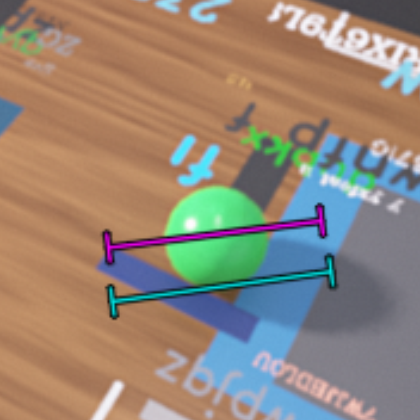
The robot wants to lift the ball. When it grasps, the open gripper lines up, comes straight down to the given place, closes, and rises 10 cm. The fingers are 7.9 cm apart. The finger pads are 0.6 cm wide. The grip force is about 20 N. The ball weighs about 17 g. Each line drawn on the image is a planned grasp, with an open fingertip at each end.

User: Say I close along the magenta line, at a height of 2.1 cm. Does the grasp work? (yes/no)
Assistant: yes
